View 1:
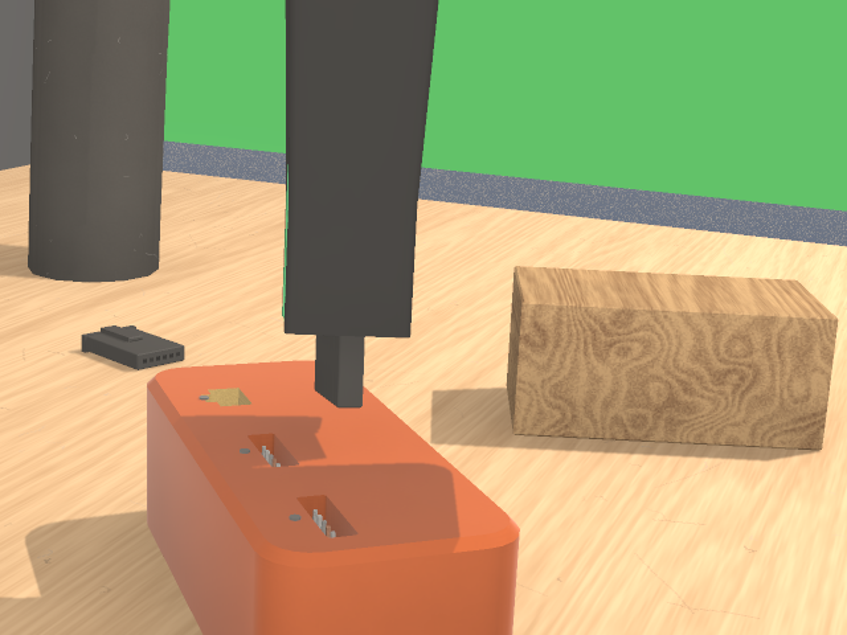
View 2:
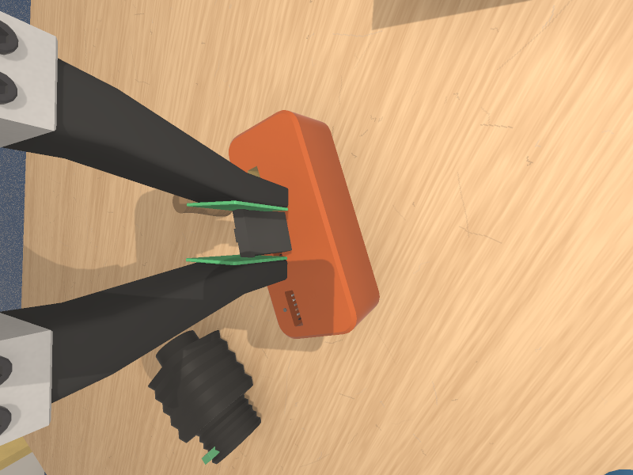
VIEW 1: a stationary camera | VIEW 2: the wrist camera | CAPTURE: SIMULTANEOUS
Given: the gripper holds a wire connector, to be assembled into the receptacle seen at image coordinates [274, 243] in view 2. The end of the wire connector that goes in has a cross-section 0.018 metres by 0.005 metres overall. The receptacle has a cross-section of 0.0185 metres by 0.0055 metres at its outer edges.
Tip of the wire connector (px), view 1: (337, 399)
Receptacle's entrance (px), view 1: (272, 449)
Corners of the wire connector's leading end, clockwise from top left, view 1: (313, 390), (337, 390), (363, 408), (337, 408)
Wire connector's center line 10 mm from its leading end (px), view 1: (339, 348)
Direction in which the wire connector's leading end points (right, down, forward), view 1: [-0.04, 0.99, 0.14]
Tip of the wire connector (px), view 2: (284, 232)
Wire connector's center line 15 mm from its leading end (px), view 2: (263, 232)
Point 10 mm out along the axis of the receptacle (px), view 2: (261, 247)
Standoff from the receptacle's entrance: 8.0 mm
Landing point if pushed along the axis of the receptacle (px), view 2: (294, 229)
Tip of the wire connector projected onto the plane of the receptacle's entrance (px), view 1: (336, 437)
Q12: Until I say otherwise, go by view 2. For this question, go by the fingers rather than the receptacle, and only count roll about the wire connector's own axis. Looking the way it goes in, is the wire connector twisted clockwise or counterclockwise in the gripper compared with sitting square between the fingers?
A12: It's twisted counterclockwise in the gripper.
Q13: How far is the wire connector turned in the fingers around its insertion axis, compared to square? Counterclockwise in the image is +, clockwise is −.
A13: 12.5°
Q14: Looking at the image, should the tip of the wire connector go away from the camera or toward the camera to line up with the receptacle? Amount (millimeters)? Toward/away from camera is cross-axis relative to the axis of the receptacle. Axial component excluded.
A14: 13.7 mm away
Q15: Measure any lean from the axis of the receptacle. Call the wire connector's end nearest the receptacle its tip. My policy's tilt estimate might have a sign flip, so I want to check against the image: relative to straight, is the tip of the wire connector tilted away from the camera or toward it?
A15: The tip is tilted away from the camera.
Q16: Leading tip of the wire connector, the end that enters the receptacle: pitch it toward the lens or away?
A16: Toward the lens
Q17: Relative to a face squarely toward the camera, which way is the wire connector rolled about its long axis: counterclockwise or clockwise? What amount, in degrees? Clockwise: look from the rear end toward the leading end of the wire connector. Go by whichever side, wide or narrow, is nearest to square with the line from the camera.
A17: 10.2° counterclockwise
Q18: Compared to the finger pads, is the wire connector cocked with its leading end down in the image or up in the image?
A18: Up
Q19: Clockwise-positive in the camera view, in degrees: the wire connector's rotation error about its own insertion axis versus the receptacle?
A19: 2.8°
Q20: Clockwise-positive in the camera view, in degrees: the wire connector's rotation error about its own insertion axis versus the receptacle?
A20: 2.8°
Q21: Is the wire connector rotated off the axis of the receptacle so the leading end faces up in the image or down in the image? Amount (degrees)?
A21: 6.3° down
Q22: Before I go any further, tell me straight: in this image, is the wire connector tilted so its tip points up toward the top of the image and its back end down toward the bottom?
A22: No
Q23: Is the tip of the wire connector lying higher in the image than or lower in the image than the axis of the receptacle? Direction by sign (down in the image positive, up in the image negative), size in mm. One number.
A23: -4.3
